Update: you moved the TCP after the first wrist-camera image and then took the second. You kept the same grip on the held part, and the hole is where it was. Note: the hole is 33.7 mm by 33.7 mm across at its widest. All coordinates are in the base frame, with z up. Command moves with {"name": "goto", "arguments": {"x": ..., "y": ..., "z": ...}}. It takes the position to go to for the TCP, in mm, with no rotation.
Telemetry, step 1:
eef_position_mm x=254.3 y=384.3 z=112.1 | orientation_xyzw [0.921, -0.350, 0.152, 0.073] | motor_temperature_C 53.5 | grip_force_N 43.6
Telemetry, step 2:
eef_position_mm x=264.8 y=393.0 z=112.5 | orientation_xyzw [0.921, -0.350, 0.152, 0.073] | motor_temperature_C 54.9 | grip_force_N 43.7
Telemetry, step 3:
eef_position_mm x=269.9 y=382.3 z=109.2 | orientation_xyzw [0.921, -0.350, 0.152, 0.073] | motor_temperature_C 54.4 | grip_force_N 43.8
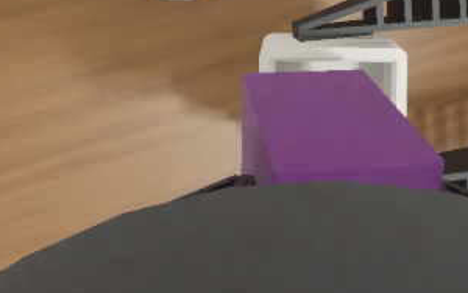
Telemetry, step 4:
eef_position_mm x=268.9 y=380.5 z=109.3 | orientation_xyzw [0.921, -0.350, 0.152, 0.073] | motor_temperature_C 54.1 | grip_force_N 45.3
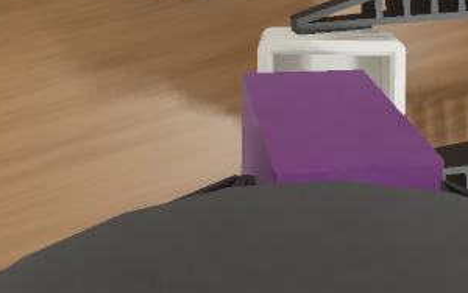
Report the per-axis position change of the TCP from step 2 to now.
x=4.1 y=-12.5 z=-3.2
